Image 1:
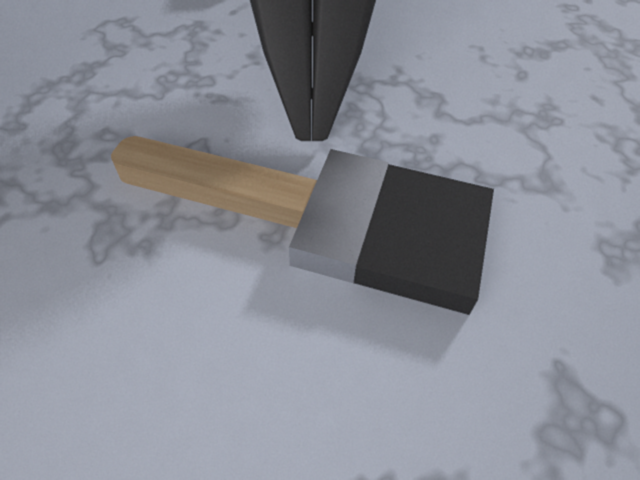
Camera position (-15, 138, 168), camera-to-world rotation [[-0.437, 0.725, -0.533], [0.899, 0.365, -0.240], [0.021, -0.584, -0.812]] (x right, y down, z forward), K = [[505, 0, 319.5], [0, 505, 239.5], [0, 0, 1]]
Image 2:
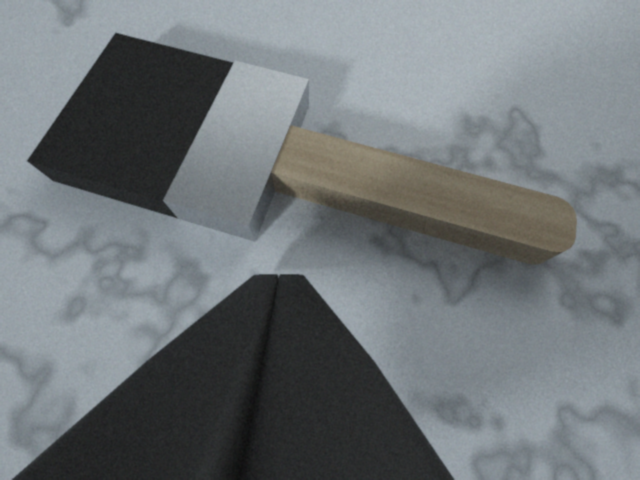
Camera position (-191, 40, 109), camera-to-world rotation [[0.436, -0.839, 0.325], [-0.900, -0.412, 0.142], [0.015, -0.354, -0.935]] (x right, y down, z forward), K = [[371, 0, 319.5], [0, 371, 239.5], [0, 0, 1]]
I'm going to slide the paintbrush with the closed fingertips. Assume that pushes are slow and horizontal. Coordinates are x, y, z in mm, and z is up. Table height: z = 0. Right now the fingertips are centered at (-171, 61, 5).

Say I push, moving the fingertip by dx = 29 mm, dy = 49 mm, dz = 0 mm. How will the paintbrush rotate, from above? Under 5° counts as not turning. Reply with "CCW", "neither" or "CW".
CW
